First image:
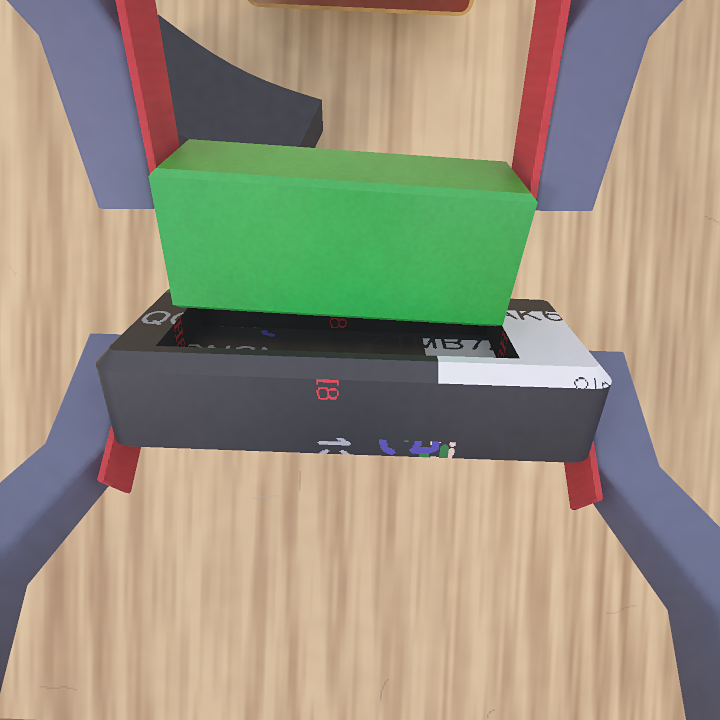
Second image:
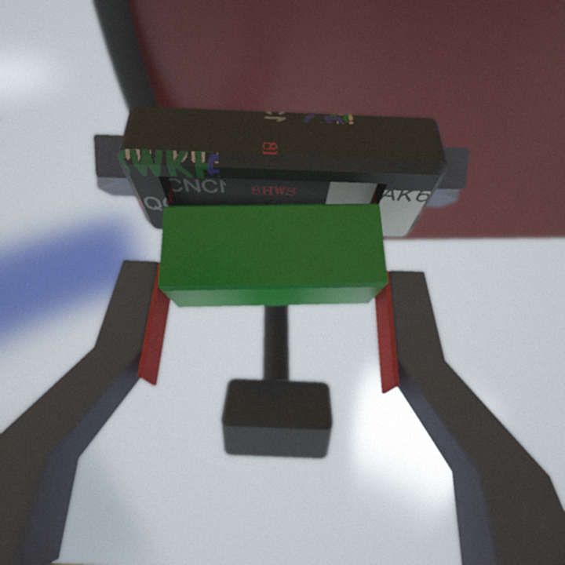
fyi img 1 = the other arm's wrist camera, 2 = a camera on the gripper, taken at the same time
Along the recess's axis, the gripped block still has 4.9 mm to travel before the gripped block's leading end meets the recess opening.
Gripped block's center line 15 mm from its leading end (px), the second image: (273, 275)
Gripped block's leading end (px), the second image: (272, 219)
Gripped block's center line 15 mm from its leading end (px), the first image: (345, 204)
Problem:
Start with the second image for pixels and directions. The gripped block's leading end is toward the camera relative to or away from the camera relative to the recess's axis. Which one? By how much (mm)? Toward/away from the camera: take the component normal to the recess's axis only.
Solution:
1 mm toward
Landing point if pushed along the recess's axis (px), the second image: (272, 203)
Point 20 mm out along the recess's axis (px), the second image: (271, 274)
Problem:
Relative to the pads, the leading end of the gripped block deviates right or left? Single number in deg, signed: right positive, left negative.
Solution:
-3.5
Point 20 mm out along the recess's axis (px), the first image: (342, 201)
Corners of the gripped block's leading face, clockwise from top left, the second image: (168, 206), (374, 203), (361, 230), (182, 232)
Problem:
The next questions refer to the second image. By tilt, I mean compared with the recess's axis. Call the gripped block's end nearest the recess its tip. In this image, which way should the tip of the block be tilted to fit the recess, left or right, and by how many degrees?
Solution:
Right, 2.3 degrees
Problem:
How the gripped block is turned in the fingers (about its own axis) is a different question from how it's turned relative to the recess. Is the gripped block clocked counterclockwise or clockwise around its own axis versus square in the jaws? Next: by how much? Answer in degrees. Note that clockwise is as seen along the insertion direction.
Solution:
0.3° clockwise
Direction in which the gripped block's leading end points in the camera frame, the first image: [-0.06, 0.80, 0.60]
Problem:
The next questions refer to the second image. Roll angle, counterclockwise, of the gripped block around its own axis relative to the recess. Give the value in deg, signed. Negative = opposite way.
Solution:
+1.1
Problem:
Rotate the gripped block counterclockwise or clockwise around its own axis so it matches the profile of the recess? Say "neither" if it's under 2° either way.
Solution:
neither
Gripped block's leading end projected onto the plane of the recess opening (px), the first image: (341, 319)
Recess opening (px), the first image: (341, 323)
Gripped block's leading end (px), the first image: (341, 293)
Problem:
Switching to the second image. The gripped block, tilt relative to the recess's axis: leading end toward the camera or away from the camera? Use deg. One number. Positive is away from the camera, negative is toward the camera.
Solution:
-8.5
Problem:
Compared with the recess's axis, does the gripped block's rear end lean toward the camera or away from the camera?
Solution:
Away
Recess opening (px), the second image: (273, 207)
